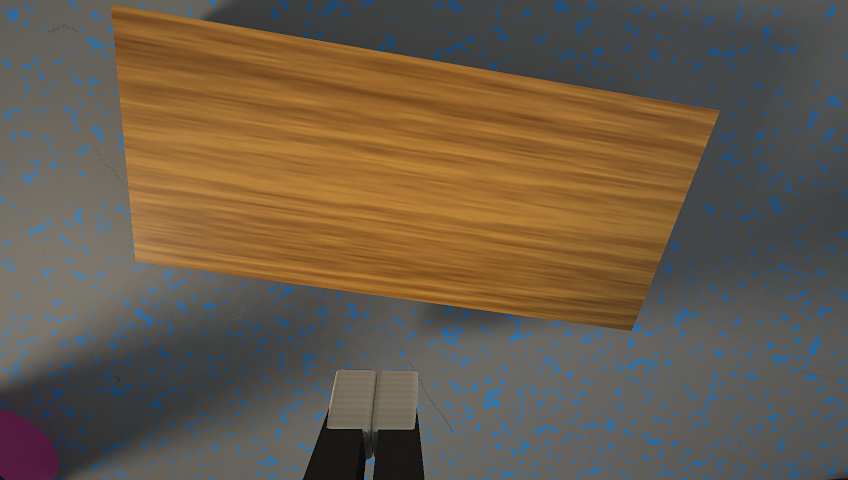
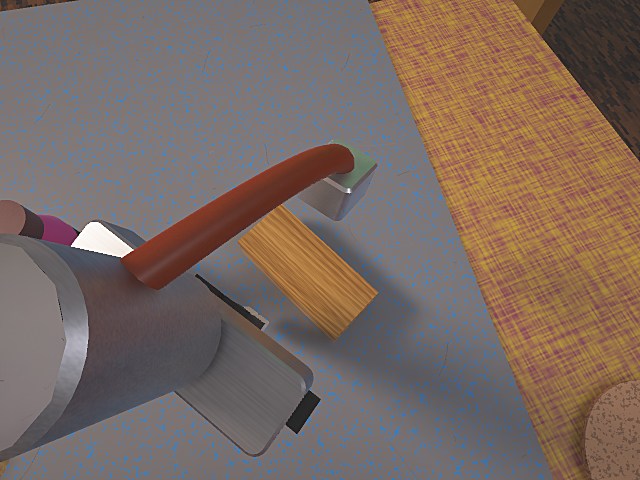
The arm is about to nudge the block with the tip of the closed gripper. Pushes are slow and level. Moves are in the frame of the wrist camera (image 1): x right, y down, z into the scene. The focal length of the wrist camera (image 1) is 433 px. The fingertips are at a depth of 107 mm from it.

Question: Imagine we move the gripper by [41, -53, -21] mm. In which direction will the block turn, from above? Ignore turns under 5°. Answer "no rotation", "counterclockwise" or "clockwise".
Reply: counterclockwise
